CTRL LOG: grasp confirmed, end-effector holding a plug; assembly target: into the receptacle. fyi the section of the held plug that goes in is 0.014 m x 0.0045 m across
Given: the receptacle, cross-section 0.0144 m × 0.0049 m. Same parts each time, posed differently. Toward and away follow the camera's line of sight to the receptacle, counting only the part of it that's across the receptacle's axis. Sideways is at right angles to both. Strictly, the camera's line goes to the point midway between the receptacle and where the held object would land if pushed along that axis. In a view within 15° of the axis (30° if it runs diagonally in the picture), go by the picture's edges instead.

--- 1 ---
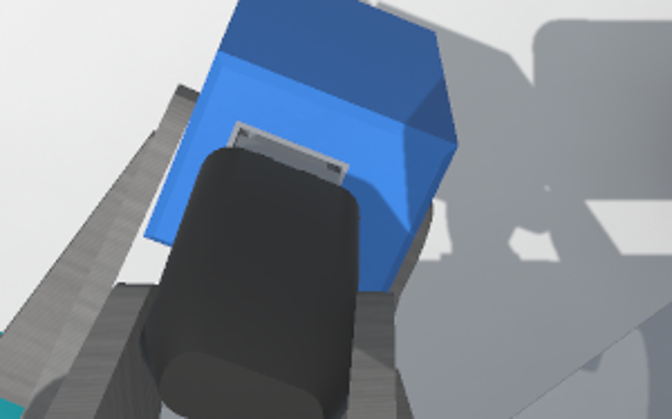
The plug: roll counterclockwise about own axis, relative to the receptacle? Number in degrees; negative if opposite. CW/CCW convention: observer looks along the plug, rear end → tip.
0
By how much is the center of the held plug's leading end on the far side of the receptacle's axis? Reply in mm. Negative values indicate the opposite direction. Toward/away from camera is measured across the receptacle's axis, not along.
0.0
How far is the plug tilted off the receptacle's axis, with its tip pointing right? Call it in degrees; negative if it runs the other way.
0
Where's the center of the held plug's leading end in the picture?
[283, 168]
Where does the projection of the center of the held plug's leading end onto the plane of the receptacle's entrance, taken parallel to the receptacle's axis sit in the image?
[284, 163]
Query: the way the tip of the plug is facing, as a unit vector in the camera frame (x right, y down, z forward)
[0.03, -0.29, 0.96]

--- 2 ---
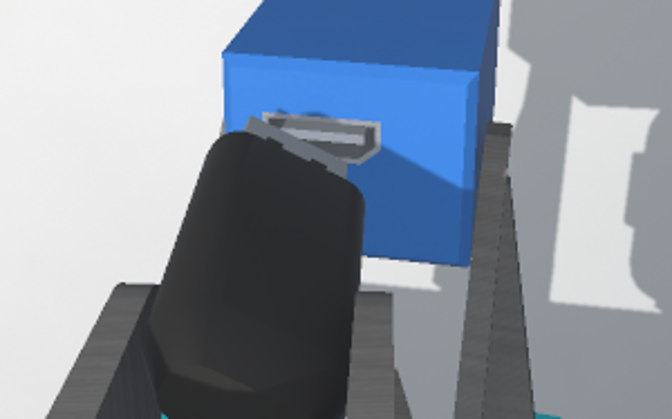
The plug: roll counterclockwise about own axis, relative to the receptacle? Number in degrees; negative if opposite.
-28
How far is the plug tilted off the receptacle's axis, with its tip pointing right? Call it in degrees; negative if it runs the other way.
-7
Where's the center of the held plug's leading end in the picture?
[291, 151]
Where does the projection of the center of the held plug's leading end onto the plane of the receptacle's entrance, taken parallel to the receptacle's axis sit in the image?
[300, 135]
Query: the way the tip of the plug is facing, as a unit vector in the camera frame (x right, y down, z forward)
[0.06, -0.36, 0.93]

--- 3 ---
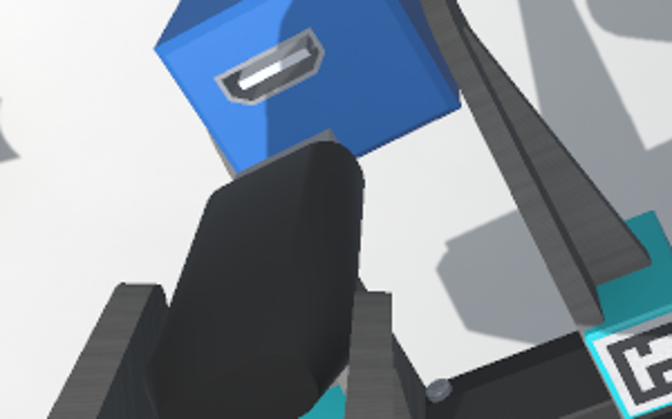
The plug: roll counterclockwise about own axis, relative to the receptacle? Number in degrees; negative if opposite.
-1
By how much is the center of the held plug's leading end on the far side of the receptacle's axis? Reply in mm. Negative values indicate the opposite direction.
5.4
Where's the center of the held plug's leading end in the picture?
[291, 164]
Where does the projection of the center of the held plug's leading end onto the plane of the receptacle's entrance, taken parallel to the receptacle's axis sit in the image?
[301, 113]
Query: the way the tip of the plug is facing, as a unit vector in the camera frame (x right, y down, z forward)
[0.06, -0.30, 0.95]

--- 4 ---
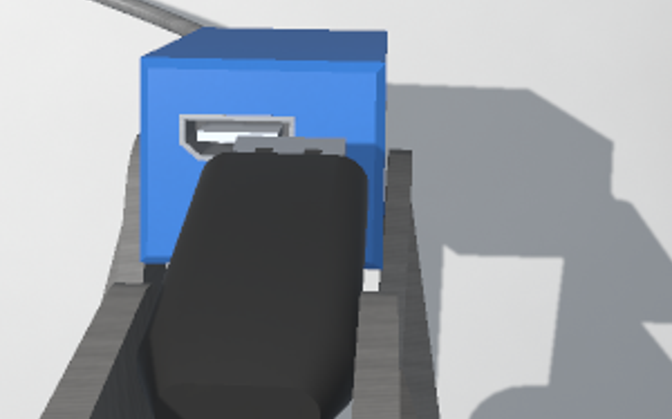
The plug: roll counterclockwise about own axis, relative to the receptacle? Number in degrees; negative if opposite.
0
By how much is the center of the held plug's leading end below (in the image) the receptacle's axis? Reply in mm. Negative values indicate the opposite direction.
0.2
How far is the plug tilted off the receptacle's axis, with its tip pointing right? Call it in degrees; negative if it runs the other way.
1
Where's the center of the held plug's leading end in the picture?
[291, 151]
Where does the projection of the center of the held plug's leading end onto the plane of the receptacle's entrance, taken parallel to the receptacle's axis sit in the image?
[297, 140]
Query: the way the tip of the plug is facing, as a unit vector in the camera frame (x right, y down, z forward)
[0.06, -0.36, 0.93]

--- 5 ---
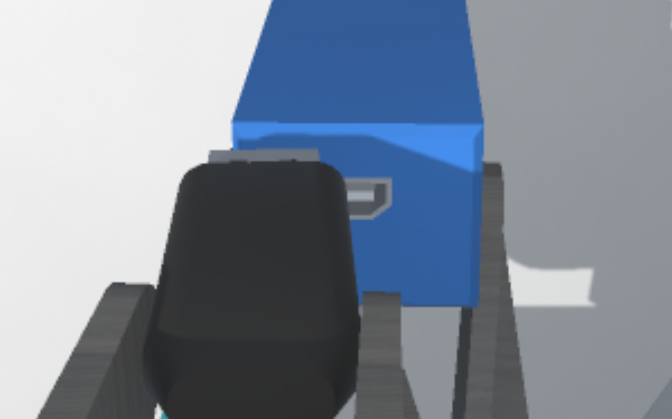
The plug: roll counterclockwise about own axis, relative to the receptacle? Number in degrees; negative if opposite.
-1
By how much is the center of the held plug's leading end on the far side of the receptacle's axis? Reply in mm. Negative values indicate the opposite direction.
-6.3
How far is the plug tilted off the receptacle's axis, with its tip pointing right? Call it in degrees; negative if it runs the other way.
-5
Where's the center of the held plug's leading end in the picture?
[264, 164]
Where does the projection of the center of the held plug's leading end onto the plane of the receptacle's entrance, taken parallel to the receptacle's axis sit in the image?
[269, 145]
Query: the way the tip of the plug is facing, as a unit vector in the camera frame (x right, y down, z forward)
[-0.04, -0.30, 0.95]

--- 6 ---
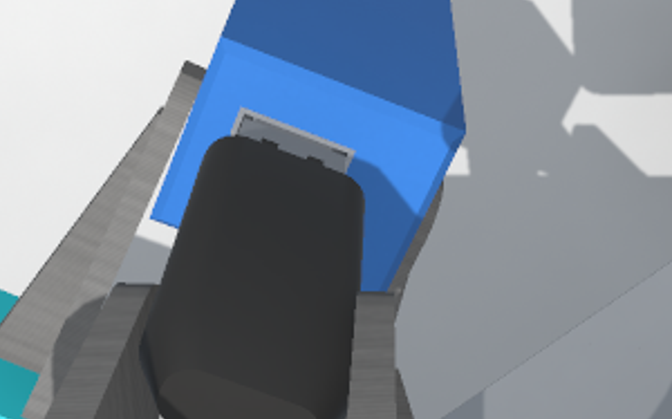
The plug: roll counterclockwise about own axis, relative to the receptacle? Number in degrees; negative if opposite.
0
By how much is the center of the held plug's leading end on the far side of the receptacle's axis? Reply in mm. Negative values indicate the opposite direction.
-0.2
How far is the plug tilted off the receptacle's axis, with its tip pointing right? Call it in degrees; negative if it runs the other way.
0
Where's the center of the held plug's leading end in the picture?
[289, 150]
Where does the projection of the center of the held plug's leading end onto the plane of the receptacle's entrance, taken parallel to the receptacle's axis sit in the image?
[289, 147]
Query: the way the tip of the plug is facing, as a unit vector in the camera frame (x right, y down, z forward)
[0.05, -0.36, 0.93]

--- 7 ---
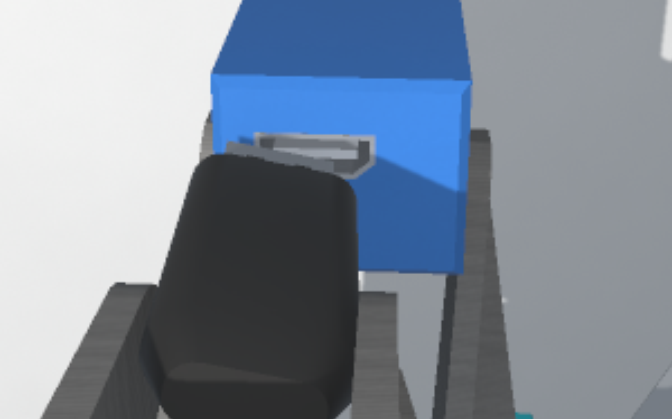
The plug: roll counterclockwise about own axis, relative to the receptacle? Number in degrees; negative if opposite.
-12
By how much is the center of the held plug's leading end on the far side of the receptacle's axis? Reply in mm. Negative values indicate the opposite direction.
1.1
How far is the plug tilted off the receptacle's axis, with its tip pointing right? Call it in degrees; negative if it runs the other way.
-2
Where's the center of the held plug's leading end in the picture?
[277, 165]
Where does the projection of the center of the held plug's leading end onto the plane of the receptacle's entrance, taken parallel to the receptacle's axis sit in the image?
[279, 157]
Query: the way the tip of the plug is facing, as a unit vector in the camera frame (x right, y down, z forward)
[0.01, -0.30, 0.96]

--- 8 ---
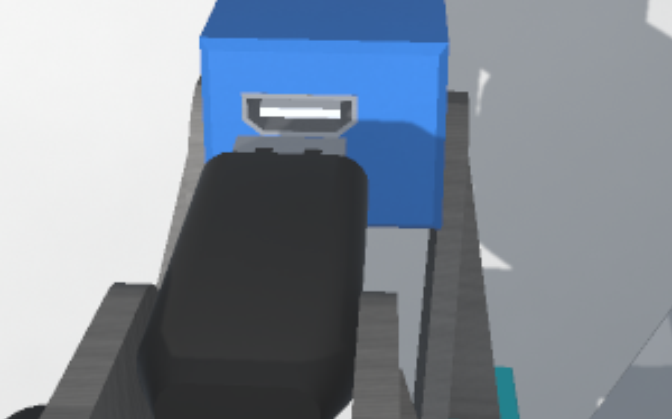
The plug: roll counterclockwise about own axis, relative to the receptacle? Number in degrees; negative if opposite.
0
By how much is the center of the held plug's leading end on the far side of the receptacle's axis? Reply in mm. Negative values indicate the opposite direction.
0.0
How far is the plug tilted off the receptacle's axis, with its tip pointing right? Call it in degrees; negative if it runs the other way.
0
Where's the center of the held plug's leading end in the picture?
[291, 151]
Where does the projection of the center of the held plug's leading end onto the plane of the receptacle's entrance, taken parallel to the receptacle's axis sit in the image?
[299, 115]
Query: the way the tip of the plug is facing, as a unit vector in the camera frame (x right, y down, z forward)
[0.06, -0.36, 0.93]
